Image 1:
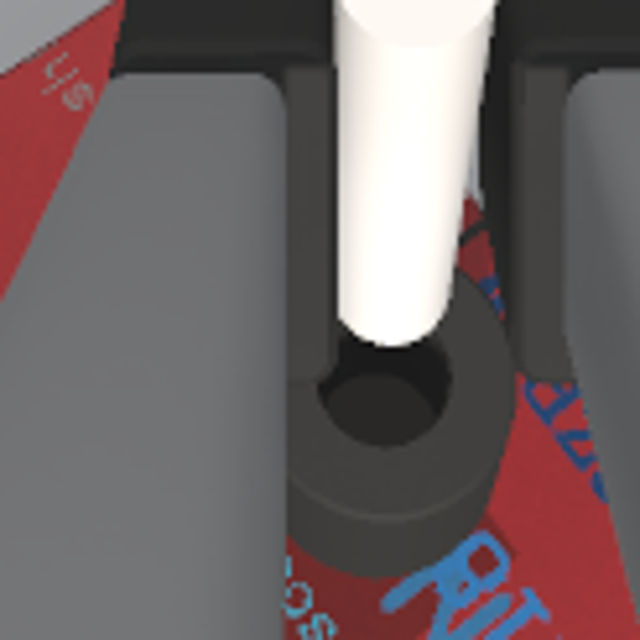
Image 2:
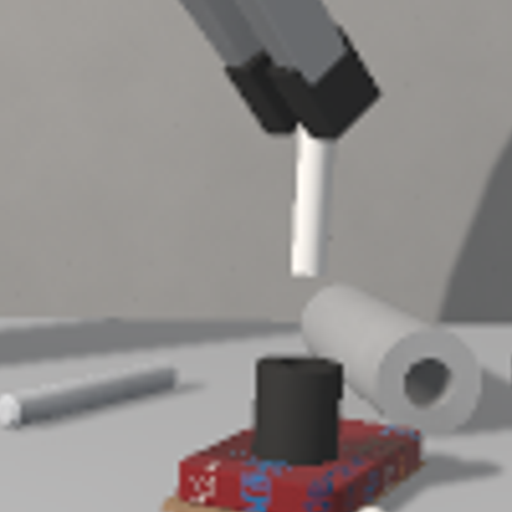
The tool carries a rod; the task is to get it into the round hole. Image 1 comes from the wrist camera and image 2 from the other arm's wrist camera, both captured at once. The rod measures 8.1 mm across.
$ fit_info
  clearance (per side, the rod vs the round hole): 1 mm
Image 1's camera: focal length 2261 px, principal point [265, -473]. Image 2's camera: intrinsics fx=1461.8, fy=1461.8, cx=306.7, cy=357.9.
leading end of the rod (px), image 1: [389, 282]
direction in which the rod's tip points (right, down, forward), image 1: [0.02, 0.57, 0.82]
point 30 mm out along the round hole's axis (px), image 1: [395, 251]
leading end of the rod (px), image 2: [308, 273]
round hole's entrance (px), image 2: [300, 362]
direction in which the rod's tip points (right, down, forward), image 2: [-0.07, 0.98, 0.17]
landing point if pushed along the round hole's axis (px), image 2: [302, 362]
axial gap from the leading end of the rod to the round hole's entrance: 20.9 mm
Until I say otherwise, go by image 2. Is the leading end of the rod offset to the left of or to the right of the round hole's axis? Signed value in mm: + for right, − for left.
0.5
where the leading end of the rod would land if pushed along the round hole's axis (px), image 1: [381, 365]
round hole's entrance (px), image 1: [383, 375]
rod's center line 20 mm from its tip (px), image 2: [314, 186]
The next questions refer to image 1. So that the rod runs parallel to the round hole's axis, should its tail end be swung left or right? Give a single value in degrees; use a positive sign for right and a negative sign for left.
0.2
